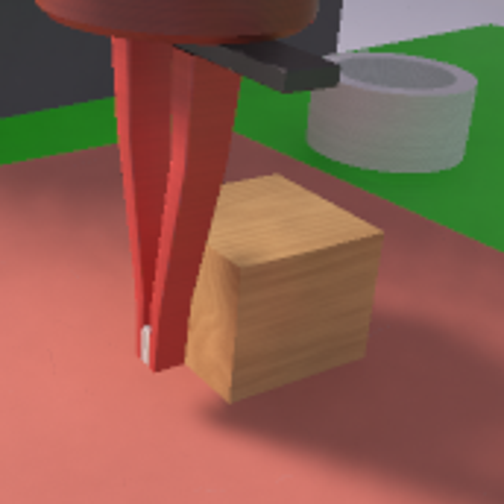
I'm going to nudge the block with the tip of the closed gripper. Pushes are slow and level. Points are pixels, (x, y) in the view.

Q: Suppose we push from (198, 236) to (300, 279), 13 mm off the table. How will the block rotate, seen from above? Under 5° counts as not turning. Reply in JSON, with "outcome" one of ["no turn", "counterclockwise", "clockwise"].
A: {"outcome": "clockwise"}
